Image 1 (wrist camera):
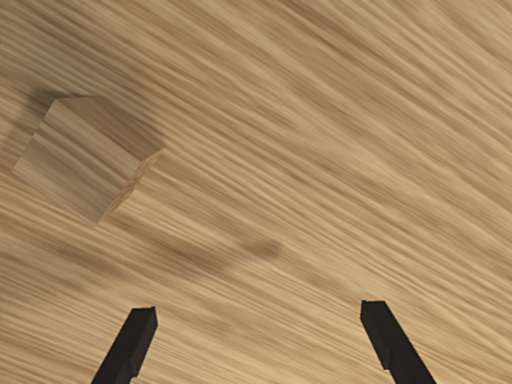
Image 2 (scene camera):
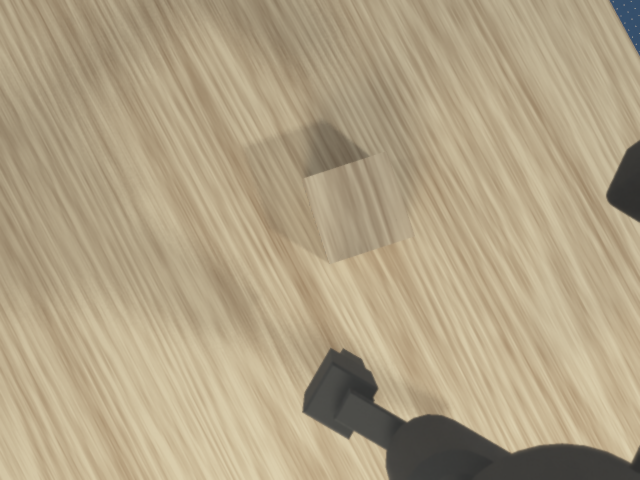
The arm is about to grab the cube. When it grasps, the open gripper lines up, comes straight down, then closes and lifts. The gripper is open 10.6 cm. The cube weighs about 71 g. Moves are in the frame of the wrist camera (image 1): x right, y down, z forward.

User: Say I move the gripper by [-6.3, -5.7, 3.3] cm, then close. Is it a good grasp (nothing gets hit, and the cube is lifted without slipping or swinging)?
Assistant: No.

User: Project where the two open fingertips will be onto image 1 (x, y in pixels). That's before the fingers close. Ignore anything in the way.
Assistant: [74, 203] and [243, 198]
